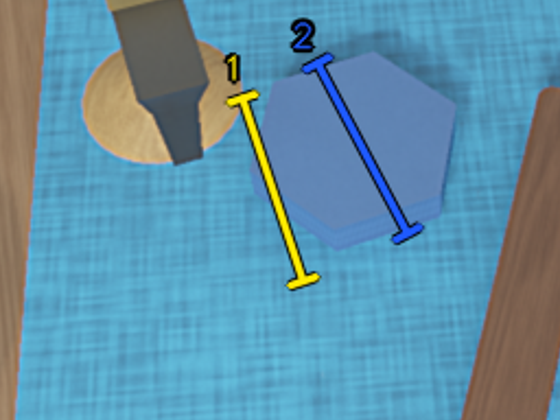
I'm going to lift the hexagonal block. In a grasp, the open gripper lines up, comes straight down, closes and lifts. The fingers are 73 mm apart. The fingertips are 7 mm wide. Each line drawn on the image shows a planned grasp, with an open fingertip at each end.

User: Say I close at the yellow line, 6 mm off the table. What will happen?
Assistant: It slips out as the fingers close.
